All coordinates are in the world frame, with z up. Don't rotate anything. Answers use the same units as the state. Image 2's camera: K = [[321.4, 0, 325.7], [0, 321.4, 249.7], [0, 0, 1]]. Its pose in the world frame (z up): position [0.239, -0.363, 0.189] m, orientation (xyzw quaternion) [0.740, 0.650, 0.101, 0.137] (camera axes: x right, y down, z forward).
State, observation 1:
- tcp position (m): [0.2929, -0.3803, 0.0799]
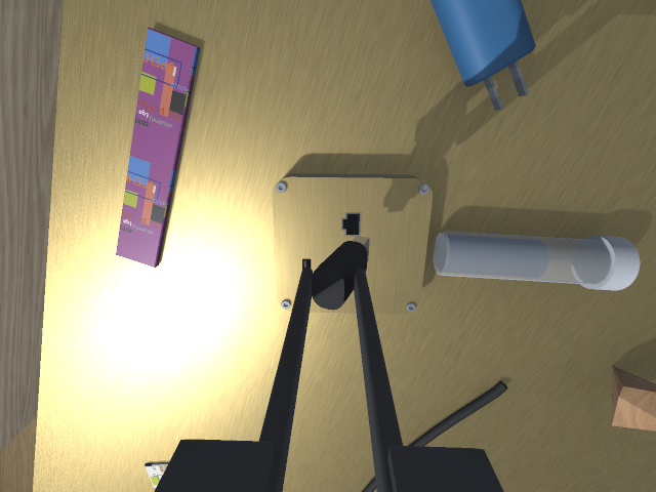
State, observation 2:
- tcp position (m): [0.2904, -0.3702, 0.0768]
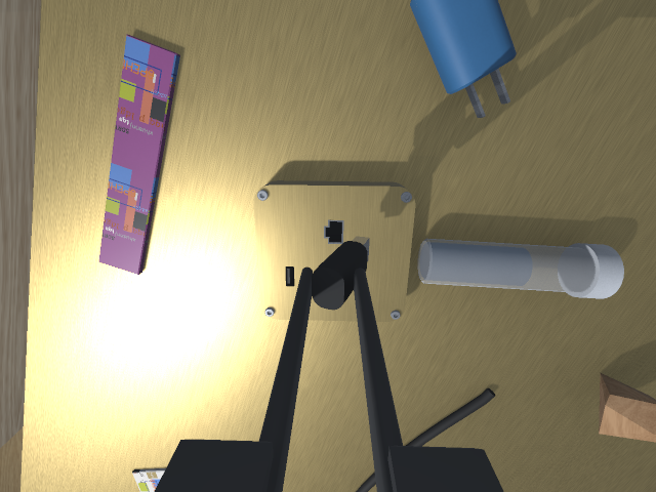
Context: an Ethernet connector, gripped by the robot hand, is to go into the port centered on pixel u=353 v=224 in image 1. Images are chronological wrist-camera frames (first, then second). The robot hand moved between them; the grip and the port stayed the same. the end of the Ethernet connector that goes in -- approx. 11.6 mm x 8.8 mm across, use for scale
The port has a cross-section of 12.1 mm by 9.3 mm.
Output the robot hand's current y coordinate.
-0.3702 m
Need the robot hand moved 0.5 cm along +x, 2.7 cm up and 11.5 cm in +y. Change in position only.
[0.0050, 0.1150, 0.0270]
